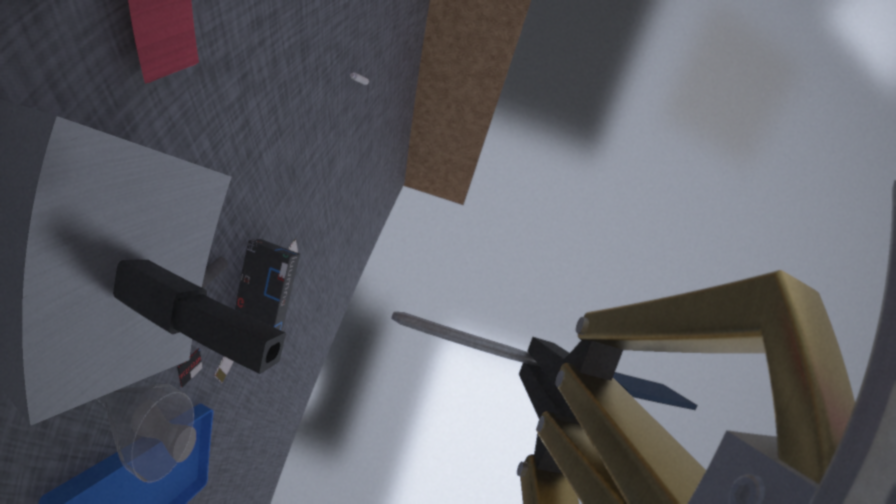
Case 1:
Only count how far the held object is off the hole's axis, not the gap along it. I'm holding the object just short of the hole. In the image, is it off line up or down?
up
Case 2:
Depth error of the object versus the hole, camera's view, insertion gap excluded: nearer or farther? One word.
farther
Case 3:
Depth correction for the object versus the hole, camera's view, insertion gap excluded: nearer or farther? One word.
nearer
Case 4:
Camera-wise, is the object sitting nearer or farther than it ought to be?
farther
